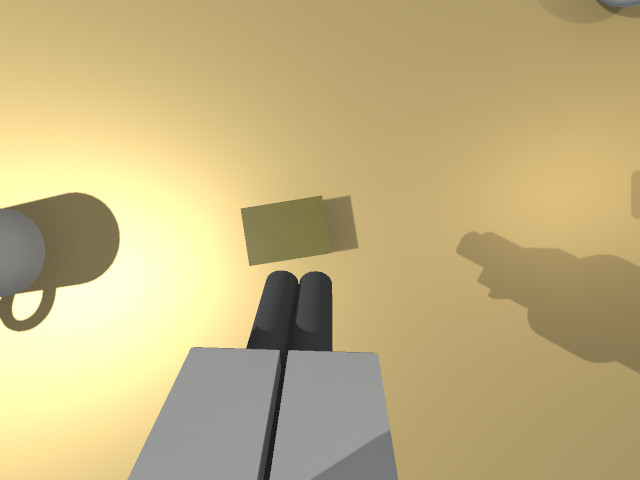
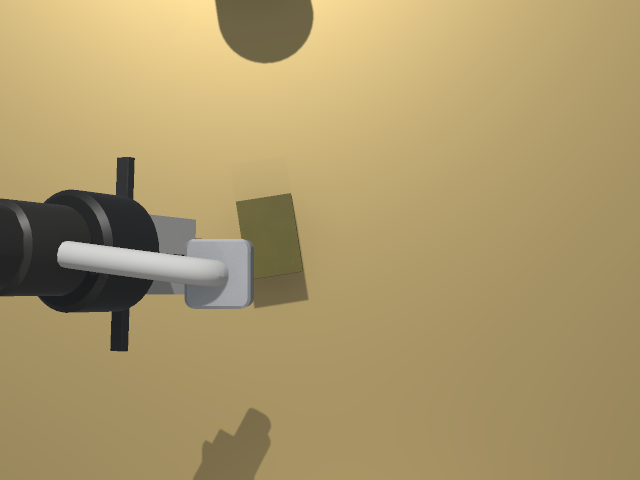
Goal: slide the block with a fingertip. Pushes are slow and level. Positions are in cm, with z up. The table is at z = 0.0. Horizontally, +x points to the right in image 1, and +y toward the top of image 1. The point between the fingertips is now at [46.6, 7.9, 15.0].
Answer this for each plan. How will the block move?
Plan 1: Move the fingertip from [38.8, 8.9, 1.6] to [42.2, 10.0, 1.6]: It slides along with almost no turn.
